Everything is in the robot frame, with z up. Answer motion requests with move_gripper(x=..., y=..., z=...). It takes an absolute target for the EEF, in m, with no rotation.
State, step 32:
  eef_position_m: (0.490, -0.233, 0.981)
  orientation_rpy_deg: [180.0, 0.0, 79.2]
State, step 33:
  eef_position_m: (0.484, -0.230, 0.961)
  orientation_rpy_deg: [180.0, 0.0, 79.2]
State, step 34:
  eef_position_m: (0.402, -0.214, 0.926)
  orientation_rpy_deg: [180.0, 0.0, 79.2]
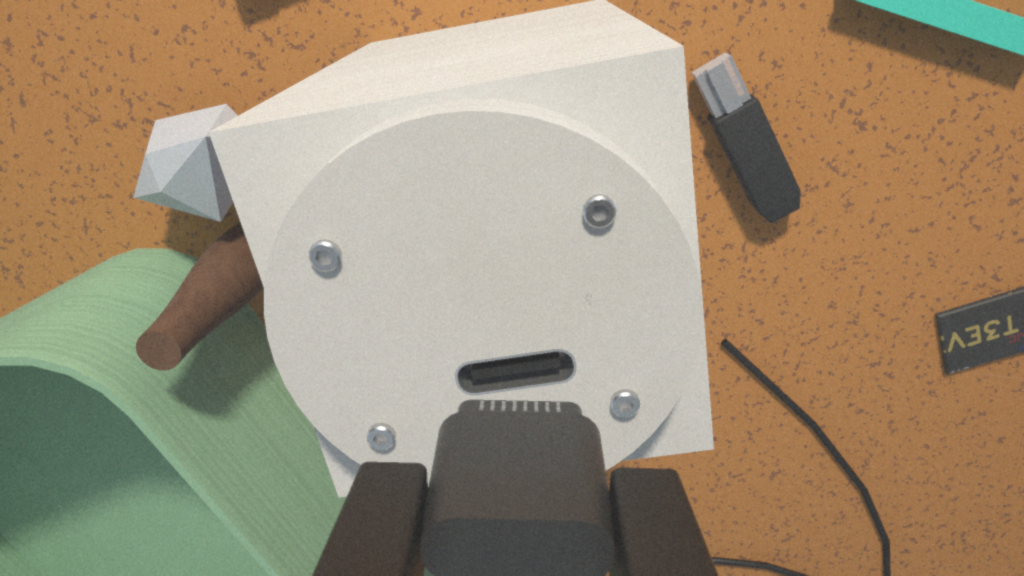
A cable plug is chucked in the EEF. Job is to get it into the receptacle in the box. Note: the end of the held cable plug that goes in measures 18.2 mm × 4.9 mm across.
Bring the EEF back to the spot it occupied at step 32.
move_gripper(x=0.490, y=-0.233, z=0.981)
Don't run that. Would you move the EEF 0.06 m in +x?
move_gripper(x=0.462, y=-0.214, z=0.926)
